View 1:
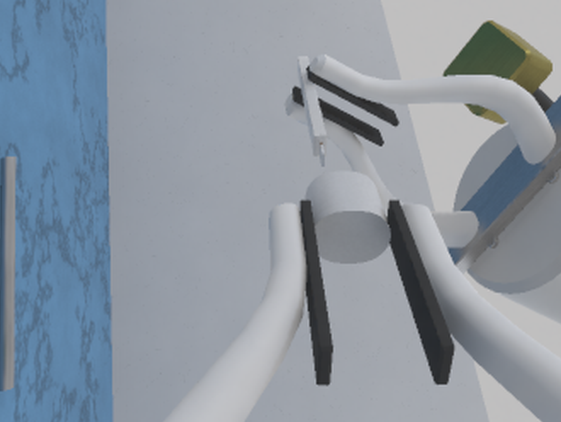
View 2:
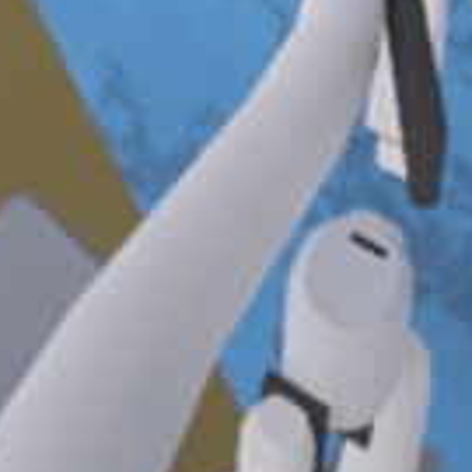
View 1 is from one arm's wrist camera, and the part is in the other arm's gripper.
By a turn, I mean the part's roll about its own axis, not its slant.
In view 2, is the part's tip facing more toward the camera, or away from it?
away

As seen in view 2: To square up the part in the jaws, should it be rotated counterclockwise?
yes
